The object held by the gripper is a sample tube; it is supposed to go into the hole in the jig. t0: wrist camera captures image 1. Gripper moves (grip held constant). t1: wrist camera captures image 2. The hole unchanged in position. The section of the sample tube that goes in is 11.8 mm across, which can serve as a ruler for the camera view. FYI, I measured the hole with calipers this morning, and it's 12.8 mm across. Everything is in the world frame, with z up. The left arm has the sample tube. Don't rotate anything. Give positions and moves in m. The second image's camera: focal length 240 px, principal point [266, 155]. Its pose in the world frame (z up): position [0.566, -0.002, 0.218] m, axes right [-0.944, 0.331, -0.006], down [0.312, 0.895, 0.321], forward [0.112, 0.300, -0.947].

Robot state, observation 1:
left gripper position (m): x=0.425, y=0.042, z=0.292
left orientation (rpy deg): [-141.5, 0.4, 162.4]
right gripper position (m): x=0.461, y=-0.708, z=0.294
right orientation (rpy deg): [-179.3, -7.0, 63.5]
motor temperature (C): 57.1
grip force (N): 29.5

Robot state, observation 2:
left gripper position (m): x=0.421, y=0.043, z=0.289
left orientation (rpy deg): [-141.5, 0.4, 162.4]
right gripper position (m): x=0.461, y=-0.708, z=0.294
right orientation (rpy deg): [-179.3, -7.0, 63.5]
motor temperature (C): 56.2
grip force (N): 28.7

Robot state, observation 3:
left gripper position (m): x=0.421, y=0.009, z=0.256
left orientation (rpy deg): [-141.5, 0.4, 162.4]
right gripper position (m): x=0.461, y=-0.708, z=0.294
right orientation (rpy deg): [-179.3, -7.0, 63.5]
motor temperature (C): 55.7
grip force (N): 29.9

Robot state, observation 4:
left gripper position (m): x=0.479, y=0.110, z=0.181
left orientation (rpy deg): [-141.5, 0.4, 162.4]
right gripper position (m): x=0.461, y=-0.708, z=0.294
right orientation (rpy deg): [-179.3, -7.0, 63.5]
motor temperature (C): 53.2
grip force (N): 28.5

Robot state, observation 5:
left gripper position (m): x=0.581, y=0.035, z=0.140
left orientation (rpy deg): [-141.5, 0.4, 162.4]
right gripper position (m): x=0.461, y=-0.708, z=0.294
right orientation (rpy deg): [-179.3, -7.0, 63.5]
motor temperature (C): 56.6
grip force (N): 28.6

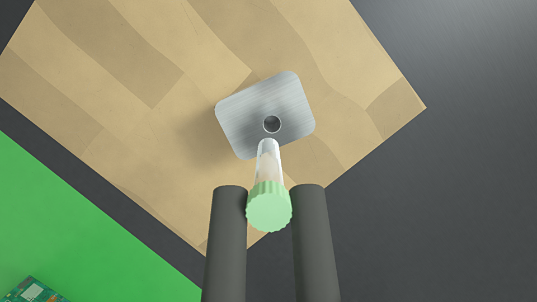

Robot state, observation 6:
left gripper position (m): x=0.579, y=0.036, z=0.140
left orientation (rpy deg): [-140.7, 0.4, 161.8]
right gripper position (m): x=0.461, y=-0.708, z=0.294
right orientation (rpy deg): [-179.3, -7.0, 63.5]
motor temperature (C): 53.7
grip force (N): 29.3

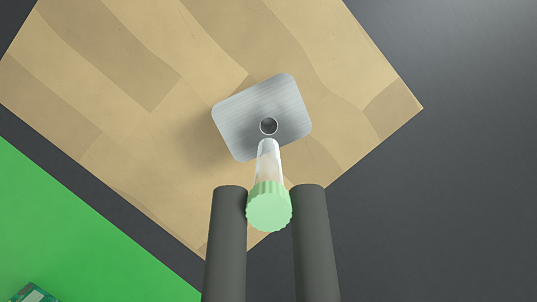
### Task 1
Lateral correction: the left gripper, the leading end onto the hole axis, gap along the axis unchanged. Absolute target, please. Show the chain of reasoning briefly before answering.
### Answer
Now at x=0.579, y=0.036, z=0.140
Move by x=-0.001, y=-0.003, z=0.000
x: 0.579 - 0.001 = 0.578
y: 0.036 - 0.003 = 0.033
z: 0.140 + 0.000 = 0.140
So: x=0.578, y=0.033, z=0.140
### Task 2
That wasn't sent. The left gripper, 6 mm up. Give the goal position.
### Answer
x=0.579, y=0.036, z=0.146
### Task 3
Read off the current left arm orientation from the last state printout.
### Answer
[-140.7, 0.4, 161.8]
